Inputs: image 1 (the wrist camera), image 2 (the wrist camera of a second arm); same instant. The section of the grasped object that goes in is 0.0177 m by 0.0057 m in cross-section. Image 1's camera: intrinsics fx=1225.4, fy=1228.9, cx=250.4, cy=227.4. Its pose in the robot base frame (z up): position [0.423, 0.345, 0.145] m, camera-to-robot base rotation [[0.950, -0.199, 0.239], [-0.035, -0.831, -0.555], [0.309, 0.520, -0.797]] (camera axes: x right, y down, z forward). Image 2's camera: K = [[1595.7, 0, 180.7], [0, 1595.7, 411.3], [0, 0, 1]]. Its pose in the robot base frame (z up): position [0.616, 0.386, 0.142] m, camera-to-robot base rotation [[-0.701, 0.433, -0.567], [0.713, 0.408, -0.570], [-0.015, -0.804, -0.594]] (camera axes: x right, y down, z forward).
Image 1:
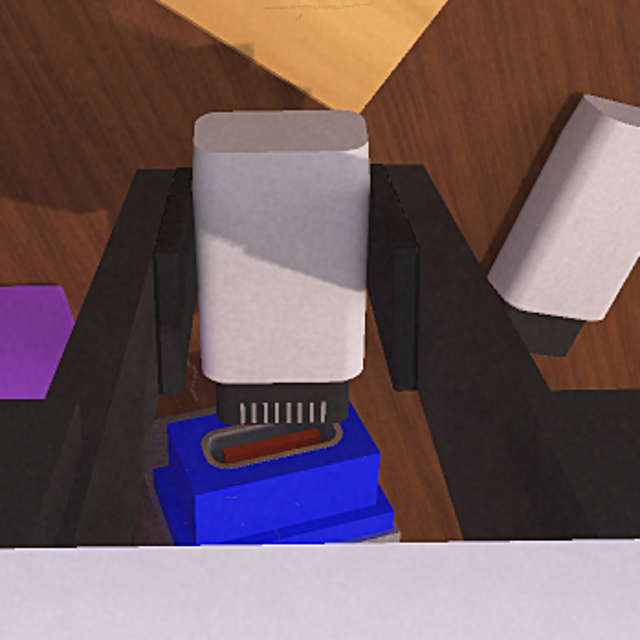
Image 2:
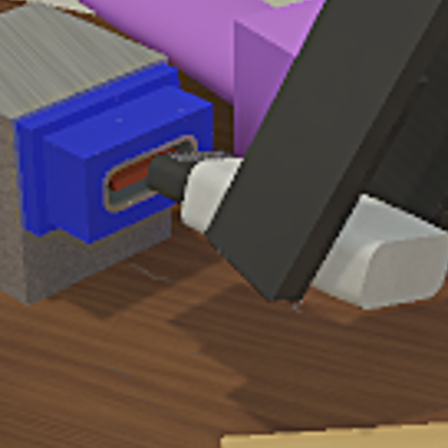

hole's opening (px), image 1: (272, 438)
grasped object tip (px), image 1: (282, 410)
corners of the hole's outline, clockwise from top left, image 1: (203, 437), (324, 410), (340, 439), (216, 467)
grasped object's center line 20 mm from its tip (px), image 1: (281, 291)
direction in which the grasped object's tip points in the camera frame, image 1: [0.02, 0.83, 0.55]
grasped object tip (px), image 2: (187, 169)
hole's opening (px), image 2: (151, 173)
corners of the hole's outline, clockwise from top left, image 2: (106, 175), (193, 136), (193, 171), (108, 211)
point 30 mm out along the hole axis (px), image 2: (289, 242)
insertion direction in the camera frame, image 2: [-0.68, -0.43, 0.59]
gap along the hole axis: 8.3 mm
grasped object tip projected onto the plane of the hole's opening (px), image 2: (150, 151)
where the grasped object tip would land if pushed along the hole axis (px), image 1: (281, 456)

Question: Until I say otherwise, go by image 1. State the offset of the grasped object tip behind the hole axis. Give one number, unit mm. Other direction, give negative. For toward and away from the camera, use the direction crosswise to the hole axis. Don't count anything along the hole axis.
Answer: -3.5

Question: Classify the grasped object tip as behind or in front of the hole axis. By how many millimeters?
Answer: 3.5 mm in front

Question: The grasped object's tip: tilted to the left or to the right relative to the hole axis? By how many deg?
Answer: 1.4° right

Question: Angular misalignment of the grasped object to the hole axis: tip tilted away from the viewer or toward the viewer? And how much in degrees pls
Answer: 0.7° away

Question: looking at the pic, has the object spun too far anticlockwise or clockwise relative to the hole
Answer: clockwise

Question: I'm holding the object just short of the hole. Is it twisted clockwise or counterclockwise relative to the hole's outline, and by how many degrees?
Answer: Clockwise, 17.9 degrees.
